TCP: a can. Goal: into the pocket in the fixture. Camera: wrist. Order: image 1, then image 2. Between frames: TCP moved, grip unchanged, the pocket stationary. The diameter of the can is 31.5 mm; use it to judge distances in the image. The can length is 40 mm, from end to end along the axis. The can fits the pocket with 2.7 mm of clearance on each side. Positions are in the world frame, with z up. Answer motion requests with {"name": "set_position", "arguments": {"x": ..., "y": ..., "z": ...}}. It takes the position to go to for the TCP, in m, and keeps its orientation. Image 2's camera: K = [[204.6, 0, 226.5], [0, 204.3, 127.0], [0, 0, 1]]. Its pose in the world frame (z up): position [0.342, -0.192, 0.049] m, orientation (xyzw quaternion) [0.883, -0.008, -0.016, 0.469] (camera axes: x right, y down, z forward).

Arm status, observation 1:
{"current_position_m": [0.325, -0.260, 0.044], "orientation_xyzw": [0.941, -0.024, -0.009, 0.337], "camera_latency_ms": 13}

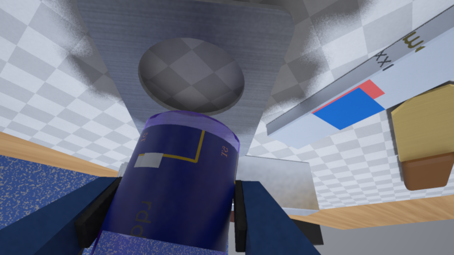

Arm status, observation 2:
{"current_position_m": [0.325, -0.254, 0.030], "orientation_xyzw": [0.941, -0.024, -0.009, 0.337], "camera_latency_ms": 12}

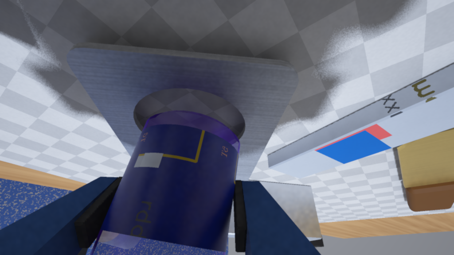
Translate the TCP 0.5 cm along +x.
{"name": "set_position", "arguments": {"x": 0.330, "y": -0.254, "z": 0.030}}

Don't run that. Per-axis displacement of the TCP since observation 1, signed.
[0.000, 0.006, -0.014]
